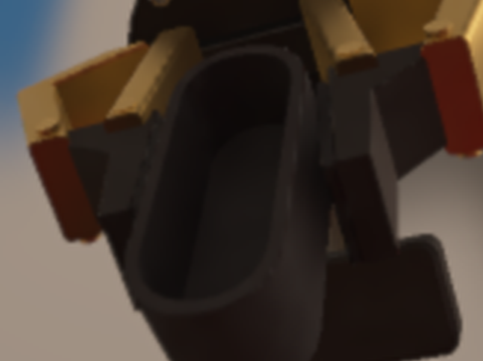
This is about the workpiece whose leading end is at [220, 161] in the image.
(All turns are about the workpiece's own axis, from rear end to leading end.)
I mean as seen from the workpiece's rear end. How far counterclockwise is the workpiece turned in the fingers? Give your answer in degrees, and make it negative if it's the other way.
10
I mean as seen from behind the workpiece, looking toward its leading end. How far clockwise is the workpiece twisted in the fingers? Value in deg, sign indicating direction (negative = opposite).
-10
